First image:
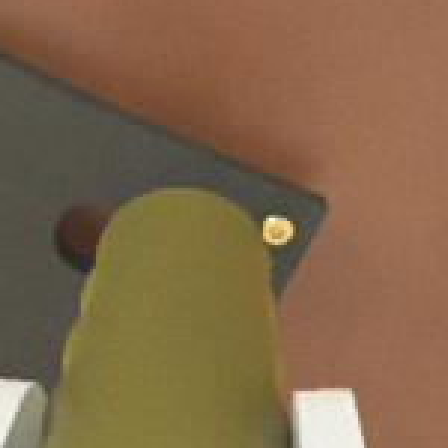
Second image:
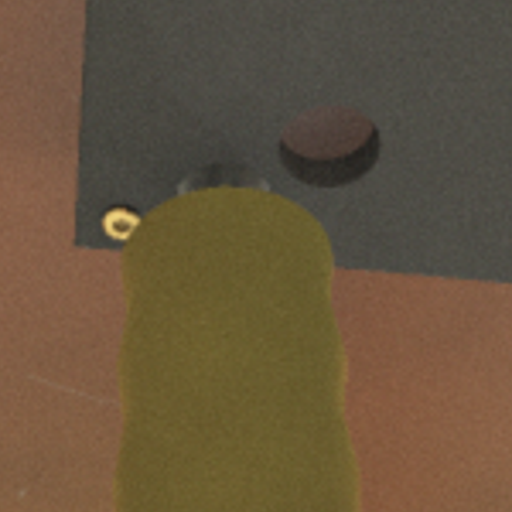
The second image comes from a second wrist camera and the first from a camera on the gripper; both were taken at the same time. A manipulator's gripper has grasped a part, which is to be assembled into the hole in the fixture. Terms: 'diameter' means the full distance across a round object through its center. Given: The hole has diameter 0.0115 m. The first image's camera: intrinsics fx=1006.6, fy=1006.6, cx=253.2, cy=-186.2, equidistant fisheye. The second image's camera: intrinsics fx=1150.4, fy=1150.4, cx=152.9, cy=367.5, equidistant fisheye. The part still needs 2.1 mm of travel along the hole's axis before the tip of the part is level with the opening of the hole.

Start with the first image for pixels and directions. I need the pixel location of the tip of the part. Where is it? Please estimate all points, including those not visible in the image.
[185, 238]
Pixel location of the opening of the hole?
[94, 239]
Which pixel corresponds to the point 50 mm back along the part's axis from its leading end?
[167, 428]
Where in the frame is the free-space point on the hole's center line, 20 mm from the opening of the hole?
[74, 303]
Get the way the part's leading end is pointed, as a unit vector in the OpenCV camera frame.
[-0.03, 0.05, 1.00]
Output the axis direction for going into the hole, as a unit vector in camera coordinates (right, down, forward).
[-0.03, 0.00, 1.00]
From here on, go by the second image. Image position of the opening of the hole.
[329, 147]
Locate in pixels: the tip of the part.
[223, 198]
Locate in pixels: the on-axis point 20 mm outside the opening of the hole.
[347, 271]
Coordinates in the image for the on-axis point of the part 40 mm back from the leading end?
[237, 500]
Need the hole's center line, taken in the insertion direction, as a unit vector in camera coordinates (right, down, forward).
[0.02, -0.75, 0.67]
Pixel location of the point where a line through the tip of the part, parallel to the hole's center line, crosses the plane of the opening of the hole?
[222, 186]
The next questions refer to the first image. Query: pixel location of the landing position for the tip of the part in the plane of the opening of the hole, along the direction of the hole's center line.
[186, 232]
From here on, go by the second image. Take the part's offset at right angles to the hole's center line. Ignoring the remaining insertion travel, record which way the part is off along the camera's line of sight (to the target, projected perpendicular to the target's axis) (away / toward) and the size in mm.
Away, 4.3 mm
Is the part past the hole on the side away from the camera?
Yes
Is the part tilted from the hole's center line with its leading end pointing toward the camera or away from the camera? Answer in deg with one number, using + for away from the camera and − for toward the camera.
-2.4
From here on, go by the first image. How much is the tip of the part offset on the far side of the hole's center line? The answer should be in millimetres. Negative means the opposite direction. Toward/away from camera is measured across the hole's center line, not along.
-4.0
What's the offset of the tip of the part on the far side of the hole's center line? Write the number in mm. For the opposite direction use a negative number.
-4.0
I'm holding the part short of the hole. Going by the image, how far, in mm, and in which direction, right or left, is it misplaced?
12.4 mm, right
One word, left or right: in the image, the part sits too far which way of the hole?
right
